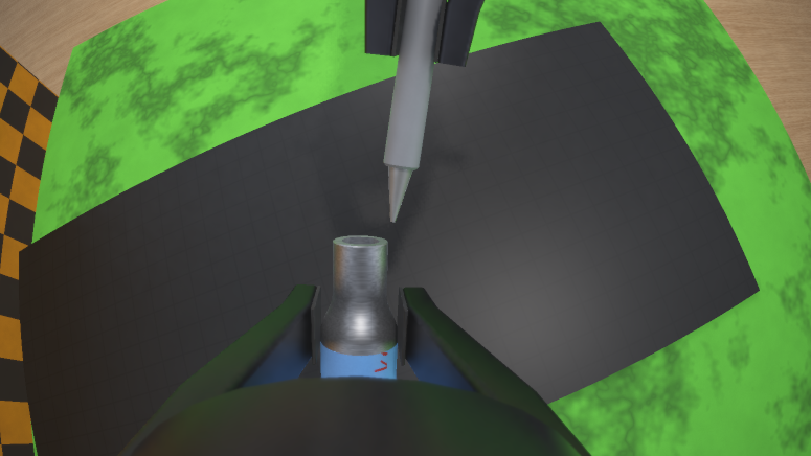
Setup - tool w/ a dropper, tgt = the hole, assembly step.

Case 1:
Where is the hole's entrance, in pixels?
[360, 240]
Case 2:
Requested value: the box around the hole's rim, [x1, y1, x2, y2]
[342, 237, 379, 244]
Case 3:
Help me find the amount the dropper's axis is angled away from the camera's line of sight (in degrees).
78°
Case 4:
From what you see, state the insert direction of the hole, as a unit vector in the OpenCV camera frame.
[-0.03, 0.98, 0.22]
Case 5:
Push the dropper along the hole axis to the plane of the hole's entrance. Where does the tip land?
[391, 242]
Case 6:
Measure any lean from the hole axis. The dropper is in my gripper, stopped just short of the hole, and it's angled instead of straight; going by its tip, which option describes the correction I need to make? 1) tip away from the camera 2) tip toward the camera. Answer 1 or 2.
2
